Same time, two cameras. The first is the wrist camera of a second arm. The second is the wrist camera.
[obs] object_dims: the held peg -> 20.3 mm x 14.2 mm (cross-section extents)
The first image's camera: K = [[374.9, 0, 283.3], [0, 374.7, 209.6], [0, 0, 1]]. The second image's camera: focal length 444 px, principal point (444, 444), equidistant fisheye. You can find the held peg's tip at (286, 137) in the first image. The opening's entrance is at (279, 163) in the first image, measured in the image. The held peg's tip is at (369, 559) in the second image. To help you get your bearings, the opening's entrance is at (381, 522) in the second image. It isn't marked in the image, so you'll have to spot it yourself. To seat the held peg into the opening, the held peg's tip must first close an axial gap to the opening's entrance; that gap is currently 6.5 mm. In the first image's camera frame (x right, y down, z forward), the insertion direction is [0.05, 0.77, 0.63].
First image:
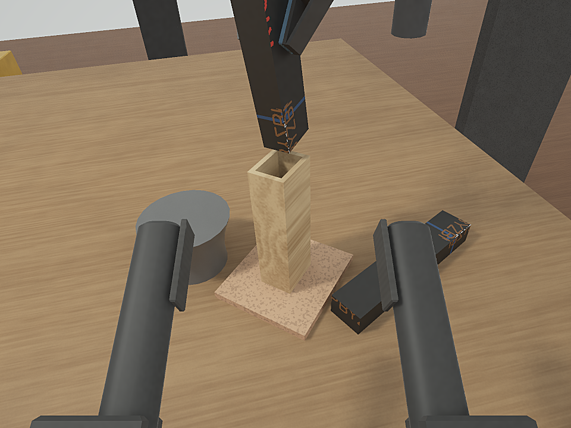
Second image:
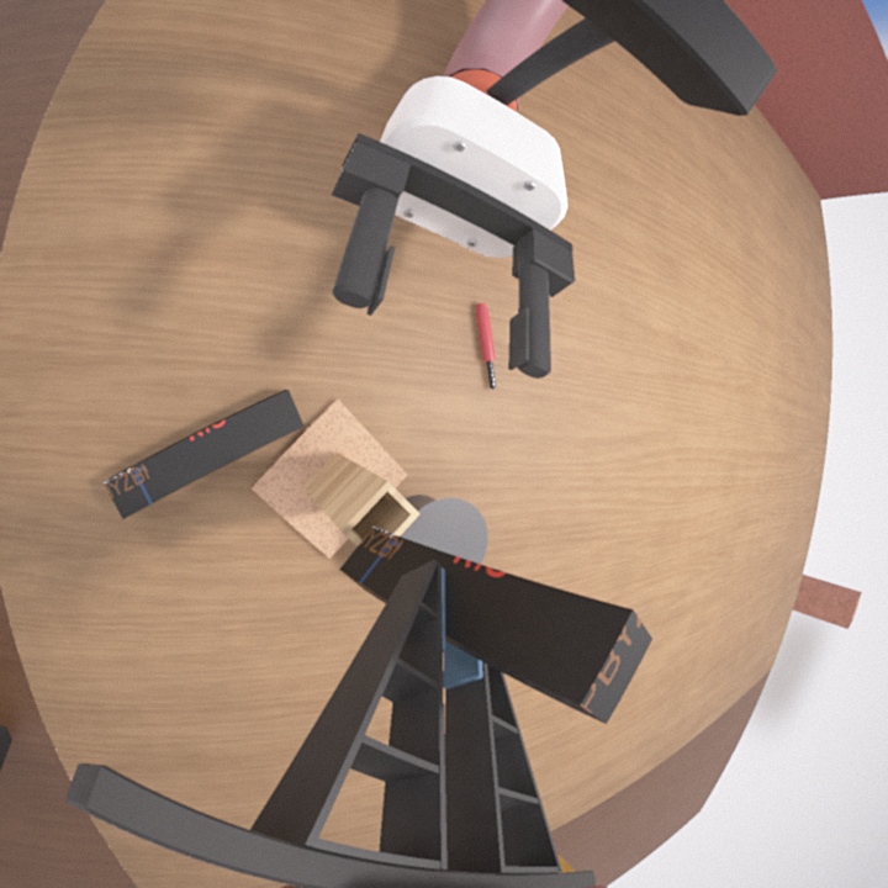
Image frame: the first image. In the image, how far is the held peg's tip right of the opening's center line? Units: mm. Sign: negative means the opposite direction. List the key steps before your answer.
Tip at (286, 137), opening at (279, 163)
Gap along the axis ≈ 6.5 mm
Pushed straight in, it lands at (287, 149)
Its miss has a component of 8.5 px right
Scale that way ≈ 2.03 px/mm
Offset = 8.5 / 2.03 = 4.2 mm
=> 4.2
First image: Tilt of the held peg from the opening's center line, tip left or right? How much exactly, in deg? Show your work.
Tip at (286, 137)
50 mm back along its center line: (269, 36)
If it were straight, that would be at (281, 29)
The difference has a component of 12.3 px left
At about 2.47 px/mm, that's 12.3 / 2.47 = 5.0 mm
Its tail end leans asin(5.0 / 50) = 6° that way, so its tip points right
=> Right, 6°
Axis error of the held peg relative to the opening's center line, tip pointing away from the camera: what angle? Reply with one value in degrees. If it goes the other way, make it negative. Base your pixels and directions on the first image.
8
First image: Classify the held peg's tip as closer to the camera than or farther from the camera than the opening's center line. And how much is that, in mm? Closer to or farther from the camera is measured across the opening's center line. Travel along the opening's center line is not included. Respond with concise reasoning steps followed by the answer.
The first image: tip at (286, 137), opening at (279, 163)
The second image: tip at (369, 559), opening at (381, 522)
Let g be the gap along the axis, d the offset away from the first image's camera, and s the offset to the right in the first image
s ≈ 4.2 mm
In the first image it looks 12.4 mm out along the axis: 0.85 g + 0.53 d - 0.01 s = 12.4
In the second image it looks 13.6 mm across the axis (down is positive): 0.88 d + 0.48 s = 13.6
Solving: g = 6.4 mm, d = 13.2 mm
=> Farther, 13.2 mm
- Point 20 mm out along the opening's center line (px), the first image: (276, 125)
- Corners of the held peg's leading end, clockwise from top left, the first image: (284, 123), (308, 128), (289, 153), (263, 147)
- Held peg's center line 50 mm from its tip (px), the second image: (448, 598)
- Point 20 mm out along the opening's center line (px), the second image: (401, 538)
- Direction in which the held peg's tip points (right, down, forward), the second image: [-0.58, 0.00, 0.82]
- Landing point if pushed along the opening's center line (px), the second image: (363, 553)
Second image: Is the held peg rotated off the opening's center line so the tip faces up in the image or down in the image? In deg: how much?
Down, 6°
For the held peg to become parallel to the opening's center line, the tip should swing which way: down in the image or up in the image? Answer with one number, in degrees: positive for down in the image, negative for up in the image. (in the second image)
-6
